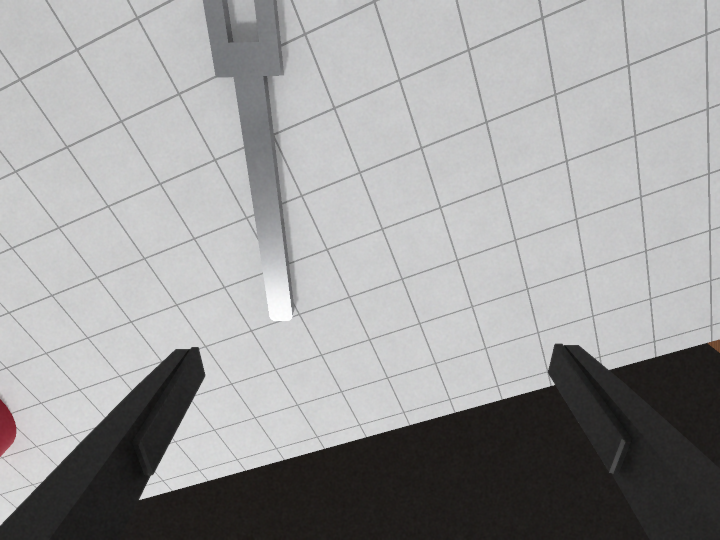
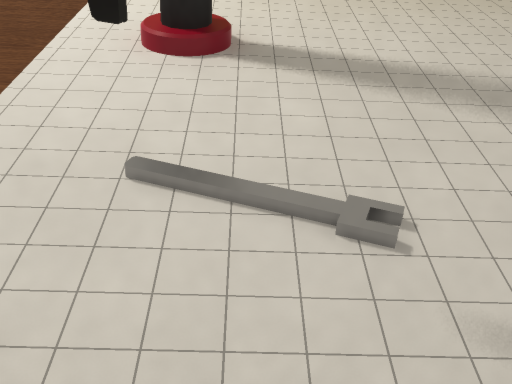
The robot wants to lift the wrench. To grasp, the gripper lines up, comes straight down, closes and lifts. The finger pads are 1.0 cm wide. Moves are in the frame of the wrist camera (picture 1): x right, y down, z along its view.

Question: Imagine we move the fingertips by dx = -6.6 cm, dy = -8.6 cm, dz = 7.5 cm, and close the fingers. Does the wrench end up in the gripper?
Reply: No.

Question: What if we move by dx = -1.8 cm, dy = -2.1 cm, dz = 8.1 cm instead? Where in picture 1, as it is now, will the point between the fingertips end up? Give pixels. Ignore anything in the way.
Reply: [331, 276]

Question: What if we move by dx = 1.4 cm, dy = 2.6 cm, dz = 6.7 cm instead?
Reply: [400, 384]
